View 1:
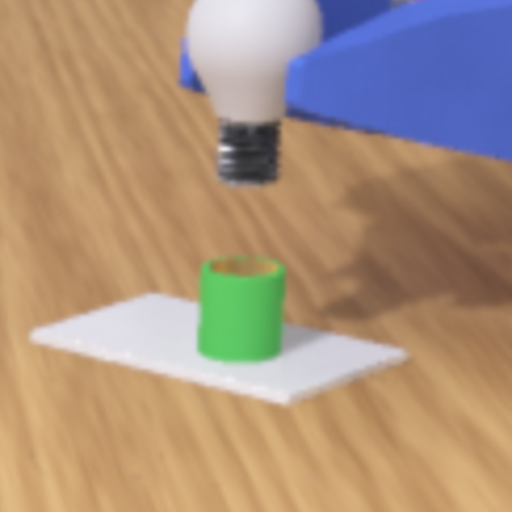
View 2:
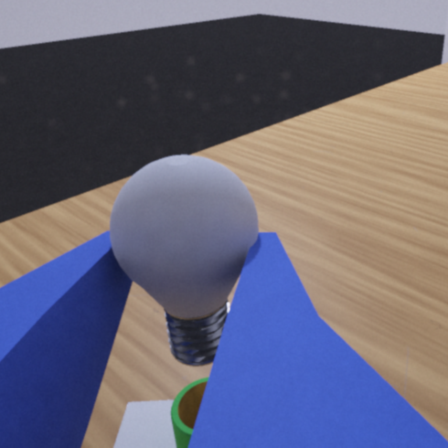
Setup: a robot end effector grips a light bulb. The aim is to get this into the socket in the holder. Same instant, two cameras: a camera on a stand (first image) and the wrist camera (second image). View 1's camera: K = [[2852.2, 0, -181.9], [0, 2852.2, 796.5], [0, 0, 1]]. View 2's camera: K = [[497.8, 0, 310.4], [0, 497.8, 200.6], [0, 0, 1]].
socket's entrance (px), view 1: (243, 267)
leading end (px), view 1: (247, 180)
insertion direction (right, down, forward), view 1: [0.02, 0.90, 0.43]
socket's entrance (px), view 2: (209, 404)
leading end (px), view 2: (201, 345)
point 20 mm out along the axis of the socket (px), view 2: (201, 342)
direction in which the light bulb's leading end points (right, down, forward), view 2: [0.00, 0.89, 0.46]
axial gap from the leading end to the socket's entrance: 19.0 mm
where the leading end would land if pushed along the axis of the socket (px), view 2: (209, 404)
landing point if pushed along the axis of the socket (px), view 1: (242, 267)
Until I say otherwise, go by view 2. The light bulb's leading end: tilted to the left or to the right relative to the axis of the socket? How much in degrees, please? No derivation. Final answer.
0°
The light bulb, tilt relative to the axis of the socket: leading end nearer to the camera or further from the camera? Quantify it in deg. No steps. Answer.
0°
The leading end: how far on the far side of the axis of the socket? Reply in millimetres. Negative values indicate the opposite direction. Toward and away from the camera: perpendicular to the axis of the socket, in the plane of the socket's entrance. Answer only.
0.0
